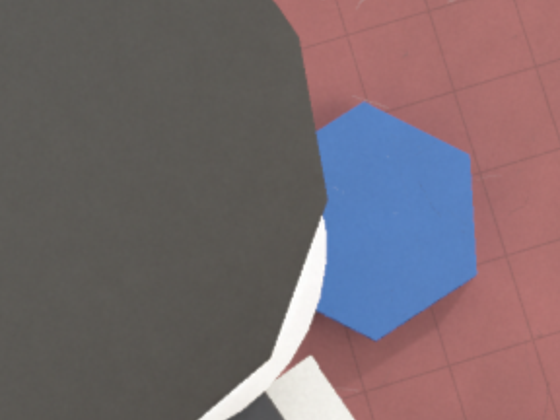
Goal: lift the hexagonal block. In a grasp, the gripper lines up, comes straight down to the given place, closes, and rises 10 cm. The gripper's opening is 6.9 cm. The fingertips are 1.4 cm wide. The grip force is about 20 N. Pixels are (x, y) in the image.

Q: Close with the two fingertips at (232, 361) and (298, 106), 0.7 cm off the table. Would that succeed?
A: No
